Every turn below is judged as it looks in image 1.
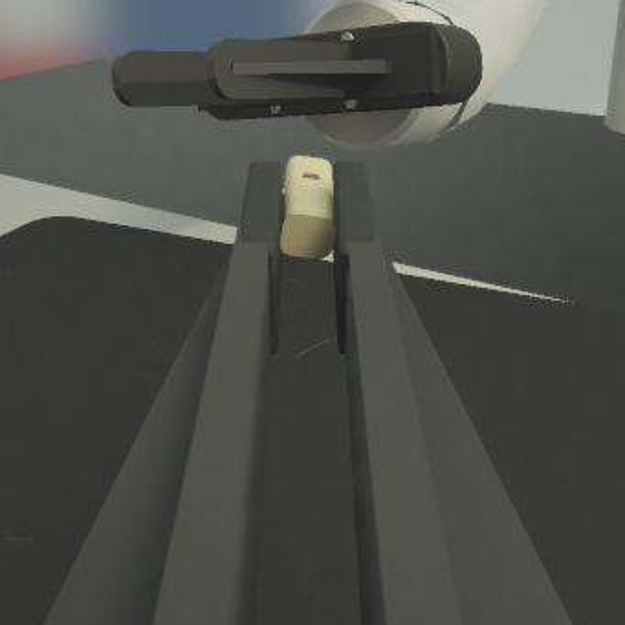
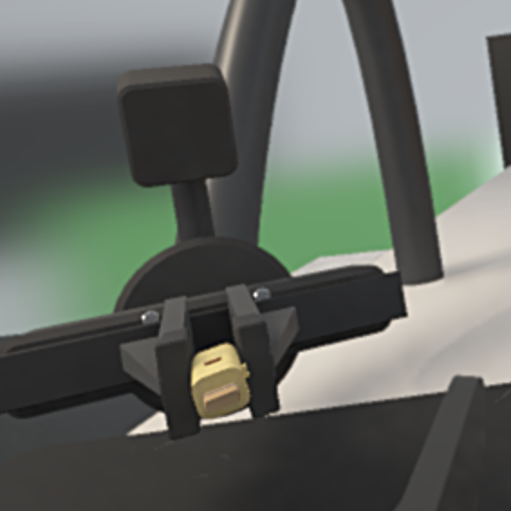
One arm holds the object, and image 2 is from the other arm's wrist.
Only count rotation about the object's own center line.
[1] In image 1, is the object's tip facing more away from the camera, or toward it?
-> away
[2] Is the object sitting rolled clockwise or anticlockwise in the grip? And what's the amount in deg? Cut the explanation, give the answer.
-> clockwise, 8 degrees
